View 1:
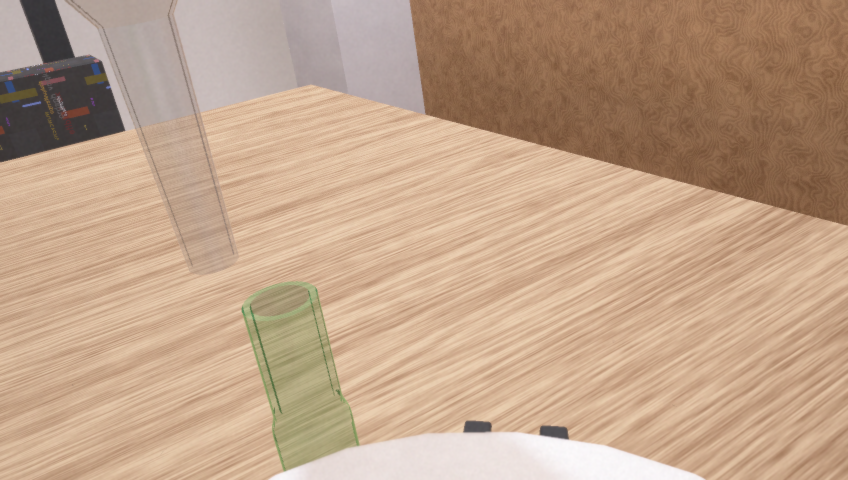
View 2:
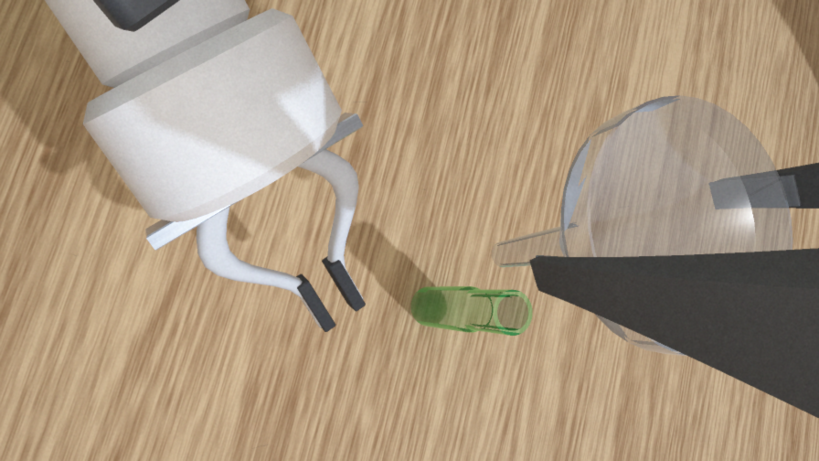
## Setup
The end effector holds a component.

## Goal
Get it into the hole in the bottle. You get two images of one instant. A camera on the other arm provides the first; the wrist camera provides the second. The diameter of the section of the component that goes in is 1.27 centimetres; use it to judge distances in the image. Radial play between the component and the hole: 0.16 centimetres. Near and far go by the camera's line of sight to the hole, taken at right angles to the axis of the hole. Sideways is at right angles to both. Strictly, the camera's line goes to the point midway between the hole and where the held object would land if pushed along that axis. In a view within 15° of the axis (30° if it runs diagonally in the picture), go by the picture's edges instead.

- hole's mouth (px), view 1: (279, 300)
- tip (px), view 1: (213, 262)
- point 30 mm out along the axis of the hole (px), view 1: (251, 195)
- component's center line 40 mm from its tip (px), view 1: (150, 65)
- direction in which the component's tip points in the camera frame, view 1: [0.14, 0.88, 0.45]
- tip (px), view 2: (502, 254)
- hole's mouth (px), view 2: (513, 312)
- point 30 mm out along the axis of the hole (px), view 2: (552, 315)
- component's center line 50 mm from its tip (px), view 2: (580, 241)
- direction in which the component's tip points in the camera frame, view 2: [-0.34, 0.12, 0.93]
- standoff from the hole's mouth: 28 mm
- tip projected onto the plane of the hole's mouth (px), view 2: (470, 257)
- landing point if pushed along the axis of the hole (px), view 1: (248, 372)
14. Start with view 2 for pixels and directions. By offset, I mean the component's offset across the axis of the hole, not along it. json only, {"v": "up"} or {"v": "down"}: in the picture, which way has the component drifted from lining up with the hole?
{"v": "up"}
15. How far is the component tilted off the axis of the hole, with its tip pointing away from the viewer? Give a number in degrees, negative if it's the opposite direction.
1
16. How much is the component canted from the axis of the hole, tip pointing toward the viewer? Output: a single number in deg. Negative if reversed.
-1
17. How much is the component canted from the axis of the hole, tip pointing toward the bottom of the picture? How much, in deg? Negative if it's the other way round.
1
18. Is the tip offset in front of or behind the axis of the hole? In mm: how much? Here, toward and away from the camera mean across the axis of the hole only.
in front, 21 mm
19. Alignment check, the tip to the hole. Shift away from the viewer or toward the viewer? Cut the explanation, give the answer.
away
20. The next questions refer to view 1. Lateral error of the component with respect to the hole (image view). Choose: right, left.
Left
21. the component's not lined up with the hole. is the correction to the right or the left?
to the right
